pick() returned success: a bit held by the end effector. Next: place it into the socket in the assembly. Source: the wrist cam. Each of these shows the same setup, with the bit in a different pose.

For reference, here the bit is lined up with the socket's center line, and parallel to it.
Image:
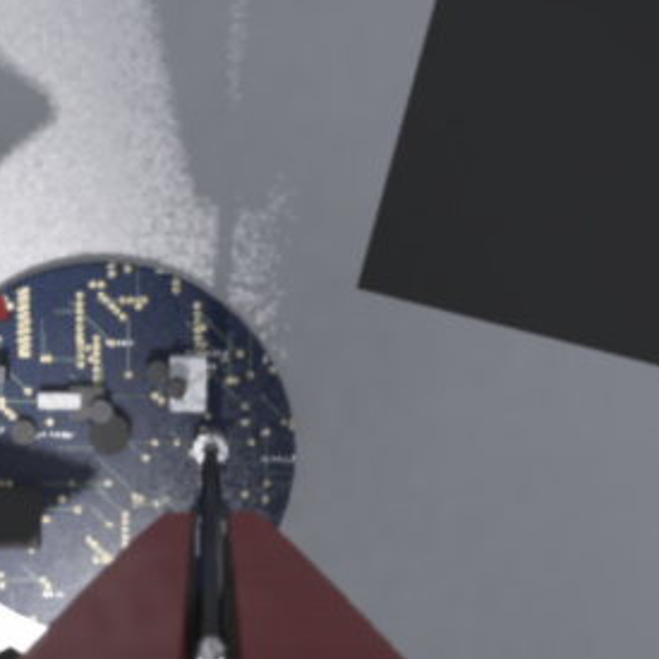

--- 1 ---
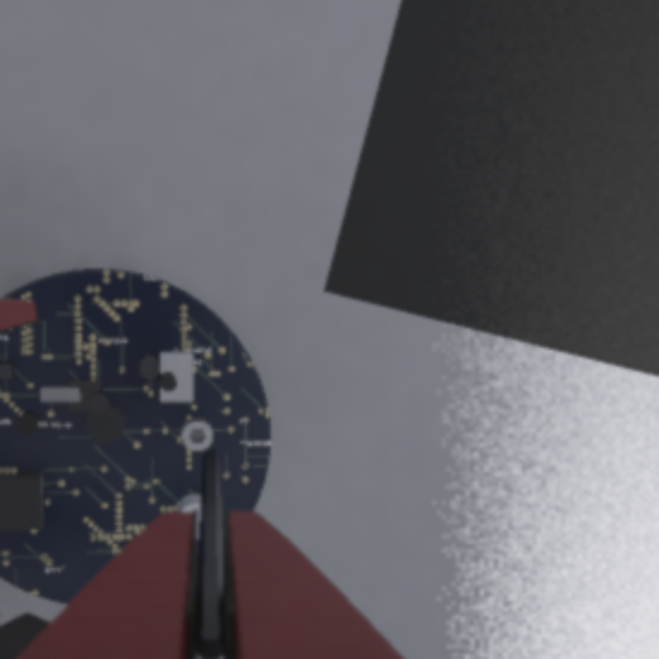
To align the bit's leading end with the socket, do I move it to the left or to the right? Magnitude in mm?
0.6 mm left
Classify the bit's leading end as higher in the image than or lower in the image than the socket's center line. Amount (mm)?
2.2 mm higher
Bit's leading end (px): [210, 456]
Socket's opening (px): [197, 436]
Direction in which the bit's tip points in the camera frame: [0.00, -0.12, 0.99]

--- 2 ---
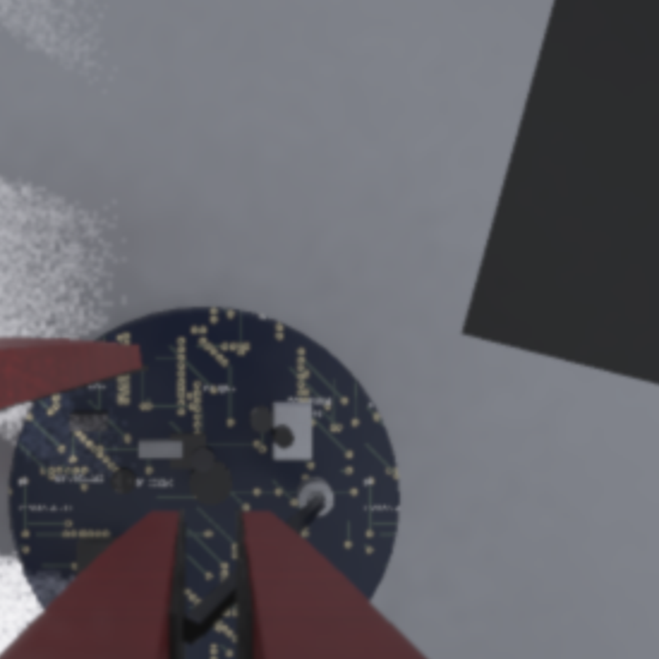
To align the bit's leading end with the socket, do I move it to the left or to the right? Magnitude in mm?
0.1 mm right
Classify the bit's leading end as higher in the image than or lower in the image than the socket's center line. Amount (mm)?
0.1 mm lower
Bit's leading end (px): [317, 504]
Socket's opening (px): [316, 499]
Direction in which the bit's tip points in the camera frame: [0.26, 0.00, 0.97]

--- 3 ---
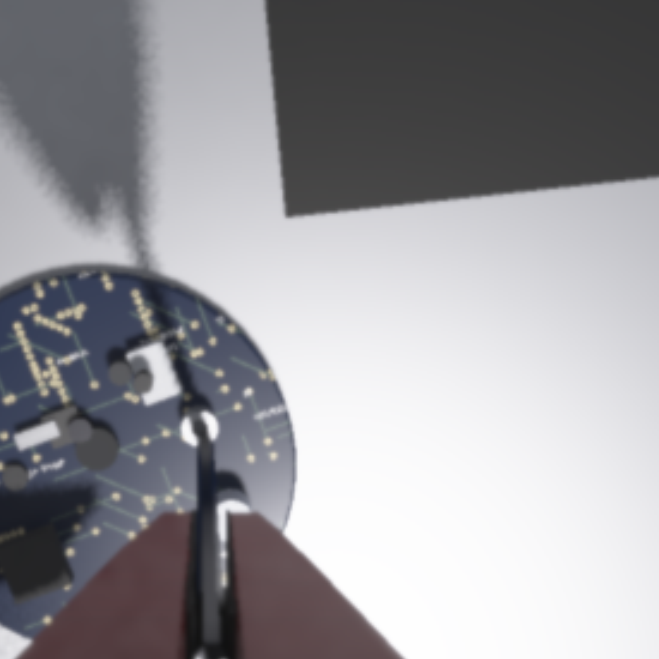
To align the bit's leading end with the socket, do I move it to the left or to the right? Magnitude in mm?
0.9 mm left
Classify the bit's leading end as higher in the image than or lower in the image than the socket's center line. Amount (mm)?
2.6 mm lower
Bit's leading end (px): [205, 443]
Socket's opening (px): [199, 428]
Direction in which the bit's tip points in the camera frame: [-0.01, -0.16, 0.99]

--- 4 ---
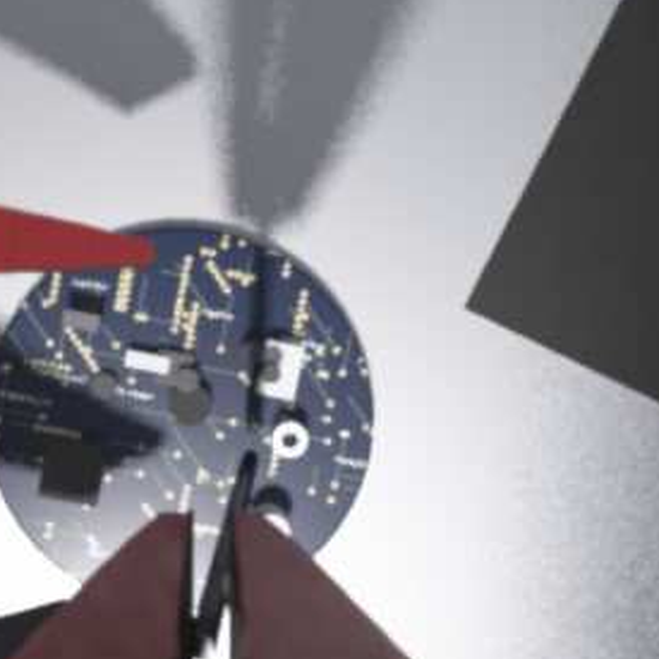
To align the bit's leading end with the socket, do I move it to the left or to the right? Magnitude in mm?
7.1 mm right
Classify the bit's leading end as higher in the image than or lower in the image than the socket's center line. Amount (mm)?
2.5 mm lower
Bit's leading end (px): [250, 457]
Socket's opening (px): [290, 440]
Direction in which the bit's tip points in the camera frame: [0.10, -0.12, 0.99]

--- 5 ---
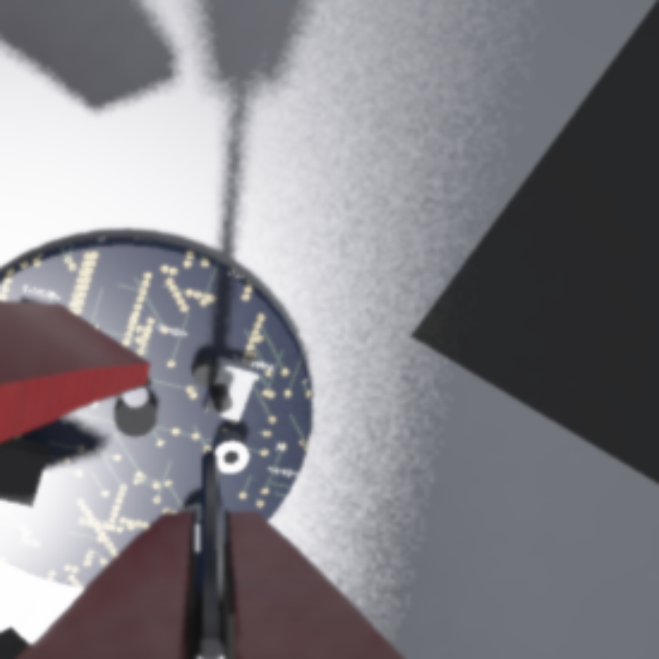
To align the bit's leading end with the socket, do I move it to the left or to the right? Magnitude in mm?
3.5 mm right
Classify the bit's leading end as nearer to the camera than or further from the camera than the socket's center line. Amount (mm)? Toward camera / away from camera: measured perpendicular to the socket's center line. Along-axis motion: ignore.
4.0 mm nearer
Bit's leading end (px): [210, 456]
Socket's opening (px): [231, 457]
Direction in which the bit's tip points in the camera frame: [0.00, -0.12, 0.99]

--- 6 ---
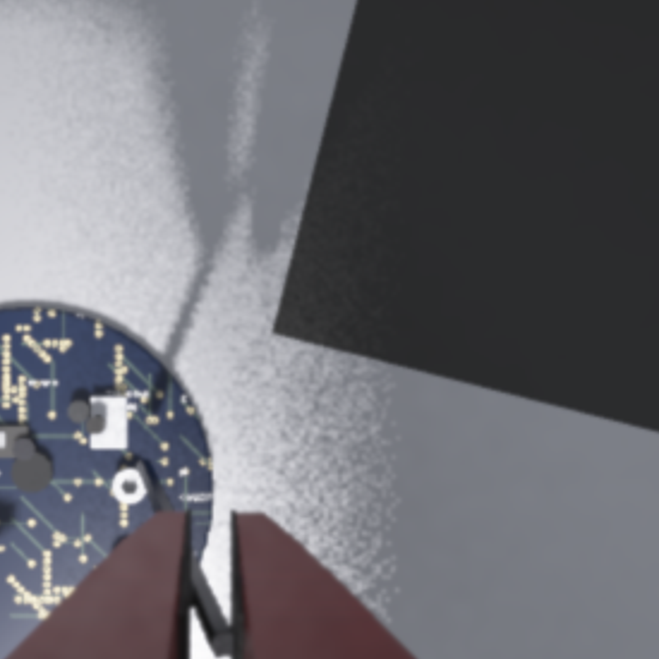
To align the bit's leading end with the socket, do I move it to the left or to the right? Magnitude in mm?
3.6 mm left
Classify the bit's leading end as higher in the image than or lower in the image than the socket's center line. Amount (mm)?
4.9 mm higher
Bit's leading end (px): [144, 466]
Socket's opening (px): [129, 486]
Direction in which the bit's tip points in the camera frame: [-0.16, -0.10, 0.98]

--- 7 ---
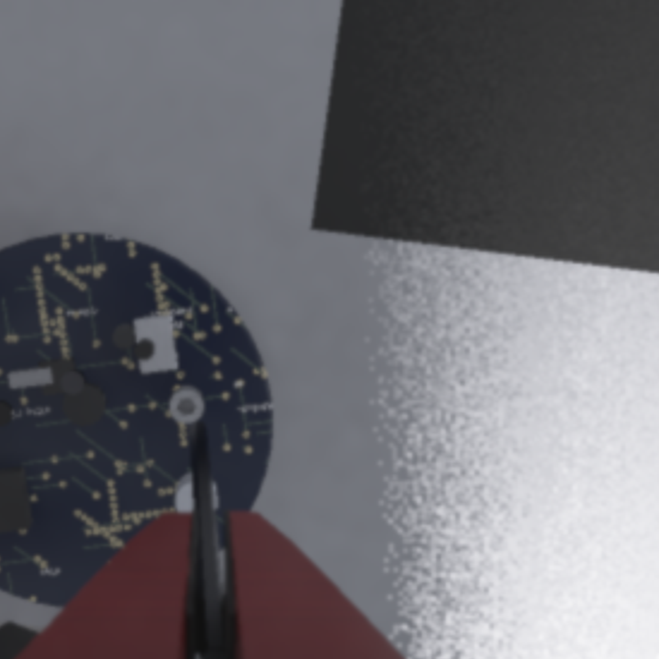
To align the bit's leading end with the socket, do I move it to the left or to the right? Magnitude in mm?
2.1 mm left
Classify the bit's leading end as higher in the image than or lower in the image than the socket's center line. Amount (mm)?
2.5 mm lower
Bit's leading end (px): [198, 428]
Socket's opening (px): [186, 406]
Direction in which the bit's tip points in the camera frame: [-0.03, -0.20, 0.98]
